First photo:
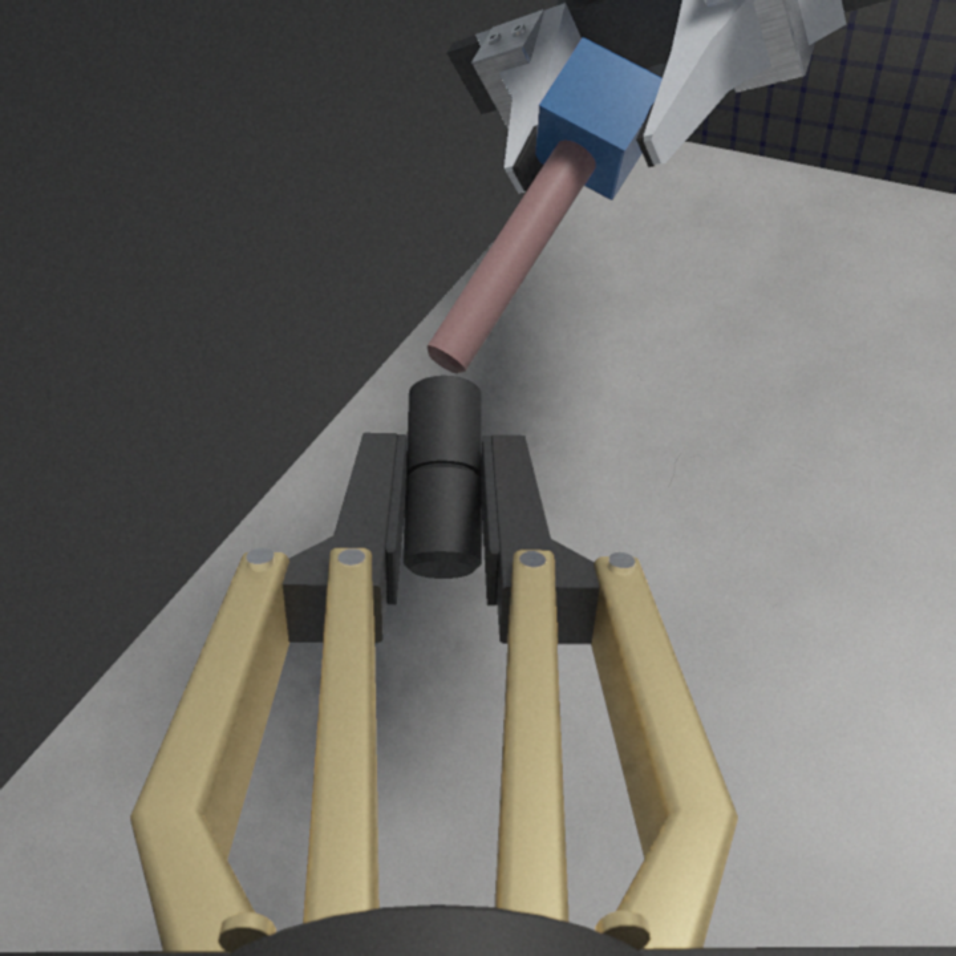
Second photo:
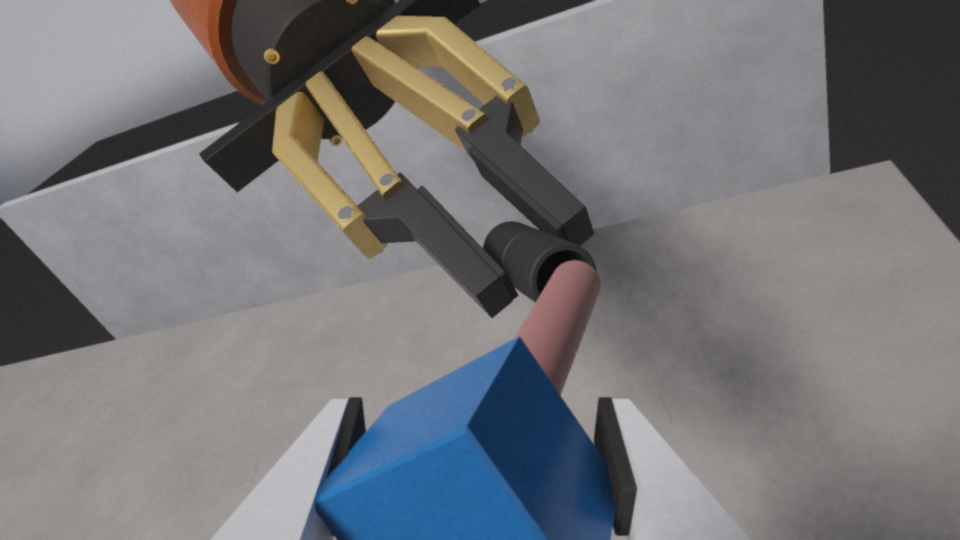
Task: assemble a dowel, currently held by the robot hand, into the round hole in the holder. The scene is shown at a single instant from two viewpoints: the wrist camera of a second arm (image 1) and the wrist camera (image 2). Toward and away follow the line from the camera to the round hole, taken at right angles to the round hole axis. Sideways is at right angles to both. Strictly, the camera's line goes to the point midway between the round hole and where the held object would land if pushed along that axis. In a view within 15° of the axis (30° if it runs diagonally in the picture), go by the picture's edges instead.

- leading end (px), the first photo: [443, 363]
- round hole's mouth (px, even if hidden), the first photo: [445, 392]
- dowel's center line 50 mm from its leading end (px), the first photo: [554, 190]
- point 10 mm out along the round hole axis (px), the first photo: [445, 354]
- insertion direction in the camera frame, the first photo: [0.00, 0.93, -0.38]
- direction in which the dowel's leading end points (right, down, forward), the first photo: [-0.52, 0.84, -0.14]
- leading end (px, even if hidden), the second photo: [576, 281]
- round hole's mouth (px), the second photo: [564, 279]
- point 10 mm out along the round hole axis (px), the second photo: [582, 289]
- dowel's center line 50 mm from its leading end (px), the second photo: [519, 399]
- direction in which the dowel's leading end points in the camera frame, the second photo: [0.31, -0.33, 0.89]
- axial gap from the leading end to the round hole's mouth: 7.0 mm
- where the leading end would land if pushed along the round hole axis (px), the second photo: [564, 275]
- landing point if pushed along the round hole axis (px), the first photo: [442, 390]

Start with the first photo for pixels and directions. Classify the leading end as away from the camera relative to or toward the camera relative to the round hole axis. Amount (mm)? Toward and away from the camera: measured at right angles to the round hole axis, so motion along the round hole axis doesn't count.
toward, 0.7 mm

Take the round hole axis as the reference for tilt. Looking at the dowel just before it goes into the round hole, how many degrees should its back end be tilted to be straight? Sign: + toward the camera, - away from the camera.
-15°

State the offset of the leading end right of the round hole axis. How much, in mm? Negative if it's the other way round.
-0.5

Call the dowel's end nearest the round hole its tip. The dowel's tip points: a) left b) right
a
